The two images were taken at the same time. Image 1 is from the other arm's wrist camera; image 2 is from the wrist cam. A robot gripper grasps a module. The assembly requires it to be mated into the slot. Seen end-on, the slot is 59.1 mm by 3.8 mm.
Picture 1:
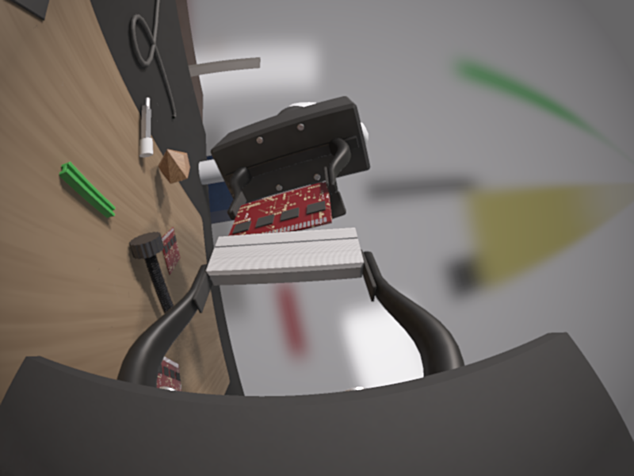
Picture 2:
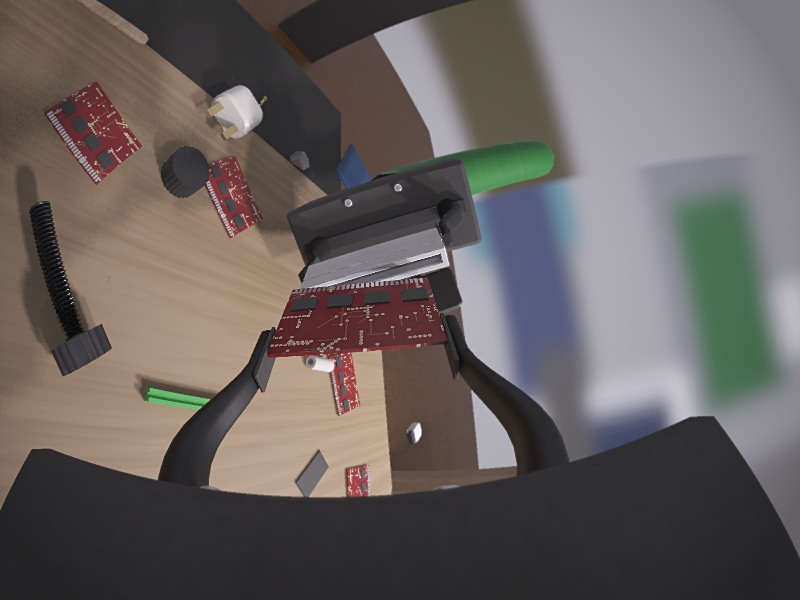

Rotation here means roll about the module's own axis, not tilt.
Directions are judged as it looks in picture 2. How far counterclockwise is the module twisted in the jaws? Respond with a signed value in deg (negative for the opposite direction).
0
